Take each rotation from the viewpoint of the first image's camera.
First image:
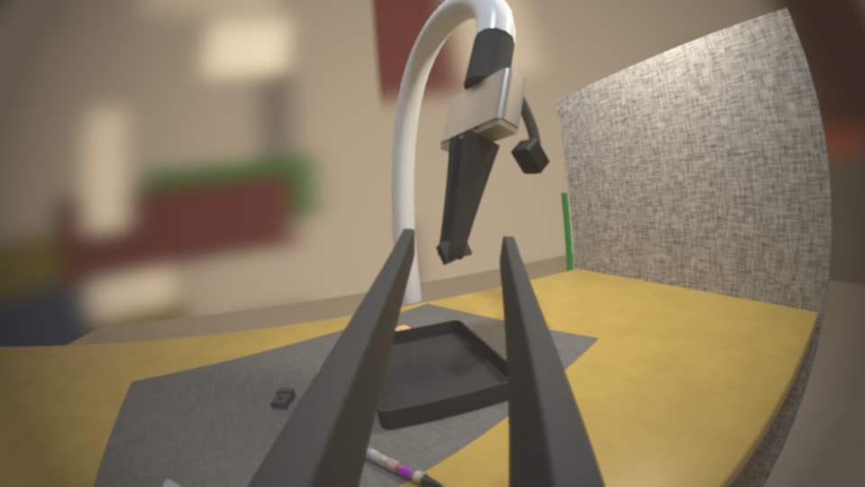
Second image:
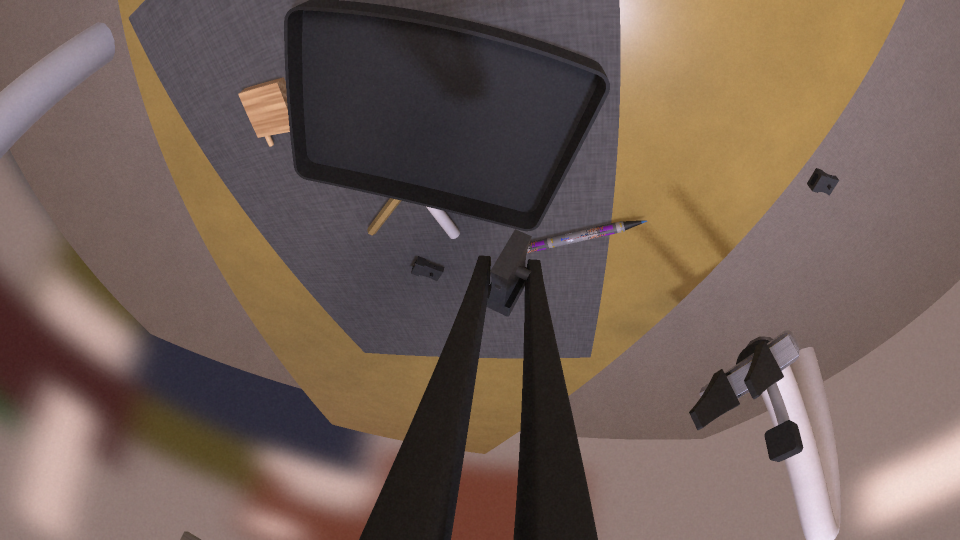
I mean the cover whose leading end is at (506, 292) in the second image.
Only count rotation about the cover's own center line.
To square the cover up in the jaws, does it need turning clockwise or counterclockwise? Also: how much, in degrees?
22 deg clockwise

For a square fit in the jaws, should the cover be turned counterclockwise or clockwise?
clockwise
